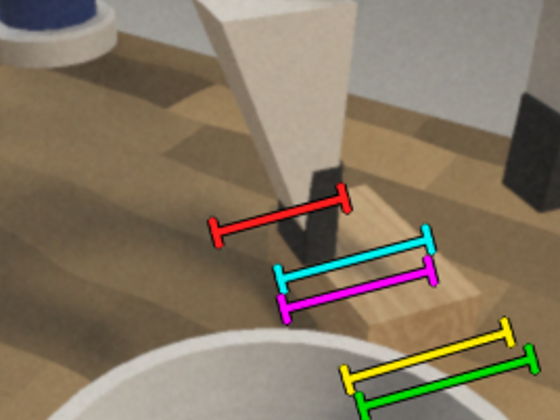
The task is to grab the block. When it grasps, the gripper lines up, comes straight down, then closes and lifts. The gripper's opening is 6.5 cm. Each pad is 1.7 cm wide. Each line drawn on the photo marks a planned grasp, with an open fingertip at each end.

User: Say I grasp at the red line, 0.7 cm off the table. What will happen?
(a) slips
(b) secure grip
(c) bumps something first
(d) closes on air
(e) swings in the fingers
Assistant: d
